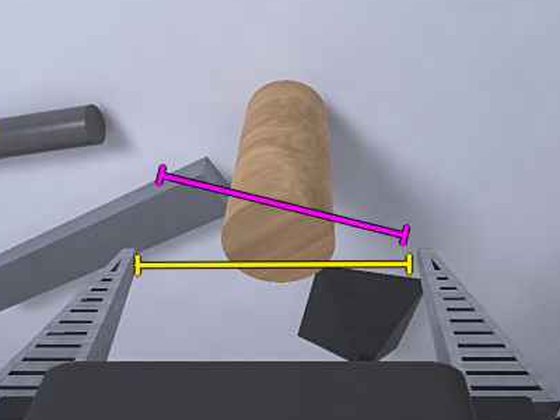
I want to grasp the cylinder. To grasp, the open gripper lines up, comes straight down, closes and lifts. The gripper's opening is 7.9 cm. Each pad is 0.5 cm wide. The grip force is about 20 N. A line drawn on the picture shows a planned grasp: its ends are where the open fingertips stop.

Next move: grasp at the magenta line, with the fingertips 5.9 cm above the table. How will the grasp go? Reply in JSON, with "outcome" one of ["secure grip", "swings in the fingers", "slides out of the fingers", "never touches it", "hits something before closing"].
{"outcome": "secure grip"}
